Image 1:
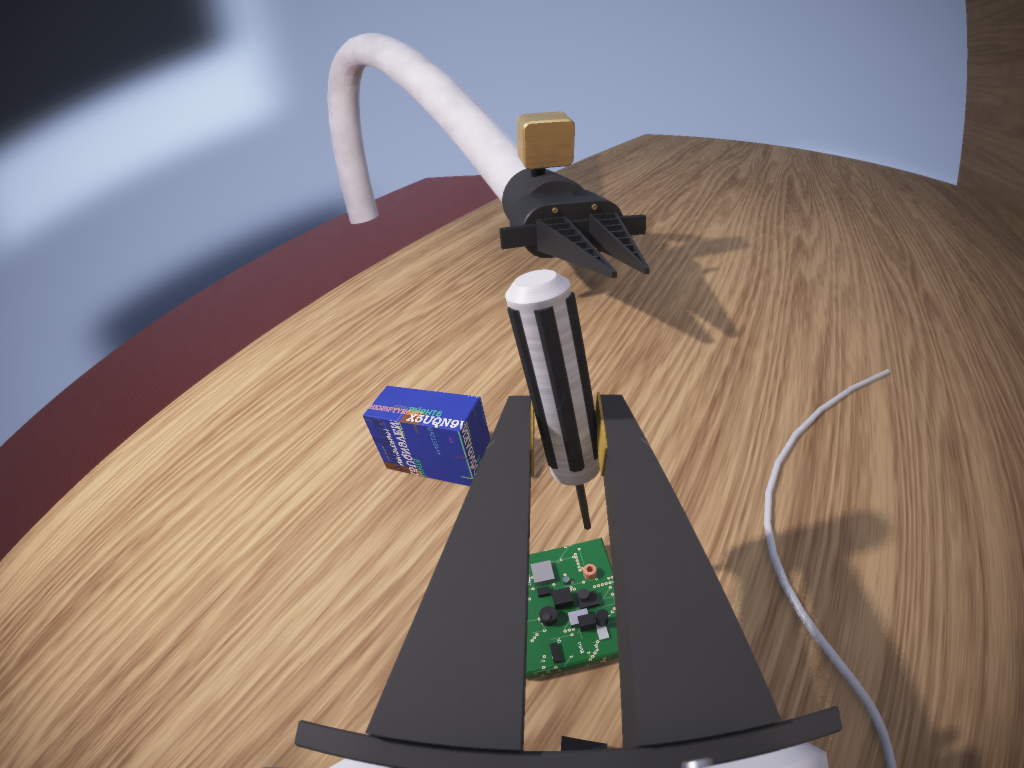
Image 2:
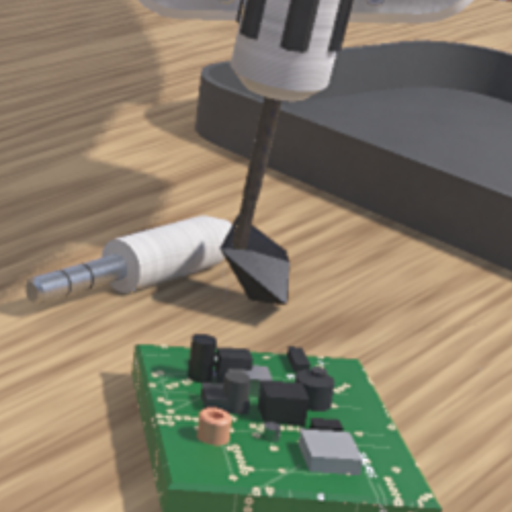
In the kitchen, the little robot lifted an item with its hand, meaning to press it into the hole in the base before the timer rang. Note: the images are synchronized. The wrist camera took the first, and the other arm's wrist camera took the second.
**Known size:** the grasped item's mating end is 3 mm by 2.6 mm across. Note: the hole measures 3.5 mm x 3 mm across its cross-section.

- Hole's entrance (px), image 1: [589, 569]
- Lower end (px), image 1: [587, 527]
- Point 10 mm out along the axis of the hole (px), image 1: [589, 557]
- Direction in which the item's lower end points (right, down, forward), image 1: [0.23, 0.81, 0.54]
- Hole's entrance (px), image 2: [215, 415]
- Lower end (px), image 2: [238, 246]
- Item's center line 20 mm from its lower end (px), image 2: [262, 145]
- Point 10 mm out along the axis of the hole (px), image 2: [221, 366]
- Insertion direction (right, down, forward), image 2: [-0.05, 0.96, 0.26]
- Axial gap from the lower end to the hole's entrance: 3.4 cm
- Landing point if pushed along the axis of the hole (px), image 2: [218, 415]
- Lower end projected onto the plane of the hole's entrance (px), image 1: [588, 569]

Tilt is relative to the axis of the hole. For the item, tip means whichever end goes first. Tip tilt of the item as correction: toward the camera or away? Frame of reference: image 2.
As correction, the tip should be tilted 3° toward the camera.

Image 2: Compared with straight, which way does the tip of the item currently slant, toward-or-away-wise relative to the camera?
Away from the camera

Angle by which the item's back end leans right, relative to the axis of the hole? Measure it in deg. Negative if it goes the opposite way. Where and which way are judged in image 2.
+6

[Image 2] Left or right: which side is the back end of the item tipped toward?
Right

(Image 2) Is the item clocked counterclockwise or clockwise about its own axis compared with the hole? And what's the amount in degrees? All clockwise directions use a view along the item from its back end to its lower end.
Can't tell exactly from this view: somewhere between 42° clockwise and 1° clockwise. I'd look again from closer, or from another side.

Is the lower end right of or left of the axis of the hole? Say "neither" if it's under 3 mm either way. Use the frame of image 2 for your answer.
neither

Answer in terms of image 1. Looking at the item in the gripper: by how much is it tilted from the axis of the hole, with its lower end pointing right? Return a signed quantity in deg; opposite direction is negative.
+6

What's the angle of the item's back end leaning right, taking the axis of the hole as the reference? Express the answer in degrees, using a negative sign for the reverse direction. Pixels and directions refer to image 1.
-6
